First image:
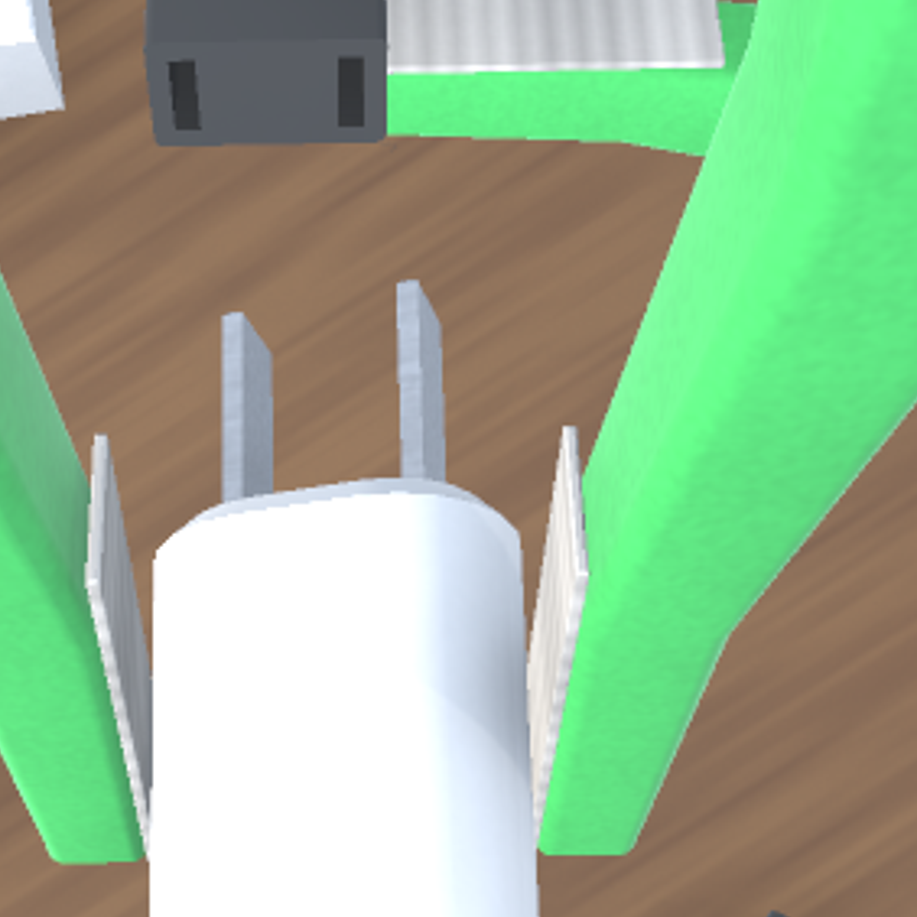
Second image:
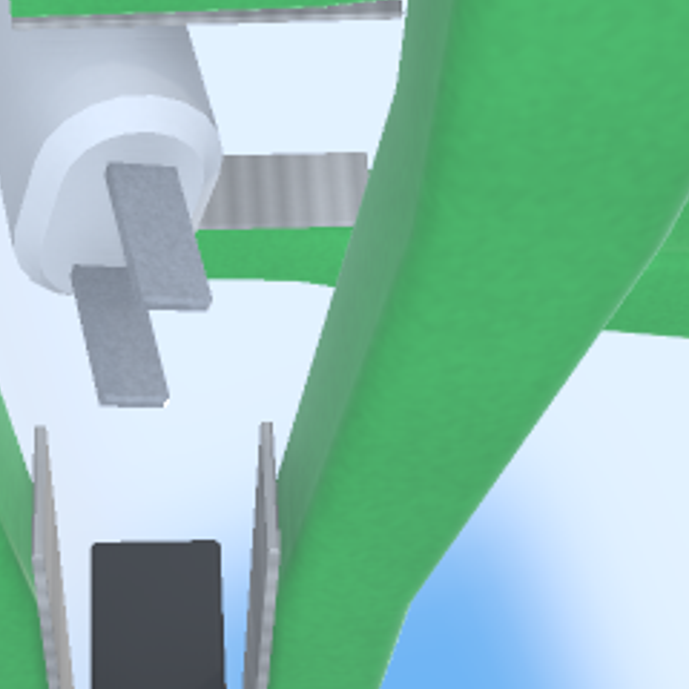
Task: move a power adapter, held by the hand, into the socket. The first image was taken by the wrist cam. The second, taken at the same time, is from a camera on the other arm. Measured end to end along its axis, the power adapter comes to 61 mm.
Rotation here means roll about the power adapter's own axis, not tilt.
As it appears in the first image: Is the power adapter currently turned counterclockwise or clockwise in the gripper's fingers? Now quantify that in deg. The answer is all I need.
Counterclockwise, 17°
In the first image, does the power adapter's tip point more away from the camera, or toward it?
Away
